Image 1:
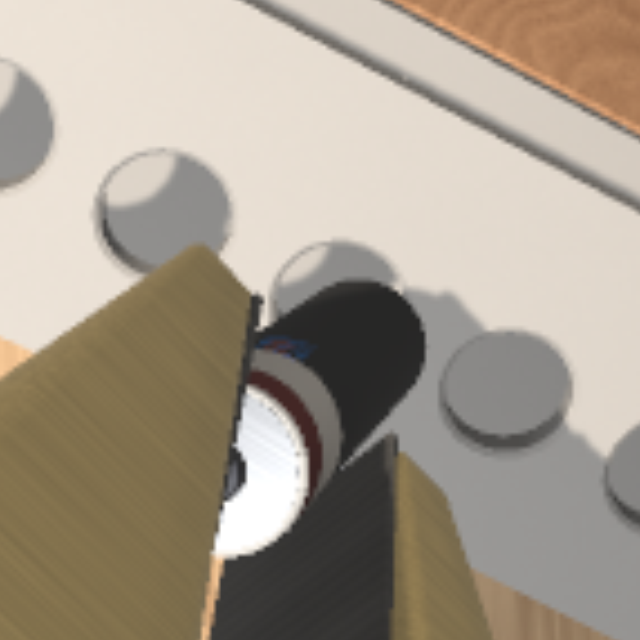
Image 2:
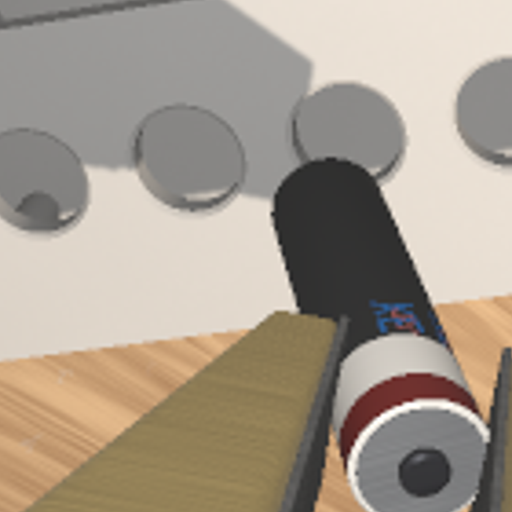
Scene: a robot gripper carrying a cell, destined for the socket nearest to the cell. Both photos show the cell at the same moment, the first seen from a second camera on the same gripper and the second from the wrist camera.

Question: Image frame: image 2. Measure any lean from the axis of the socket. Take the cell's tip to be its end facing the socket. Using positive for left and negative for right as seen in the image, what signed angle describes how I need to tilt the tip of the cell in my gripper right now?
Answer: -16°
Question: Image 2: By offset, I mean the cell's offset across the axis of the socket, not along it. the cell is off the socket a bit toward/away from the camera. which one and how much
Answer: away, 2.2 mm
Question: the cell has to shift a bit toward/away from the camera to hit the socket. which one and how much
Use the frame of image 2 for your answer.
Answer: toward, 2.2 mm
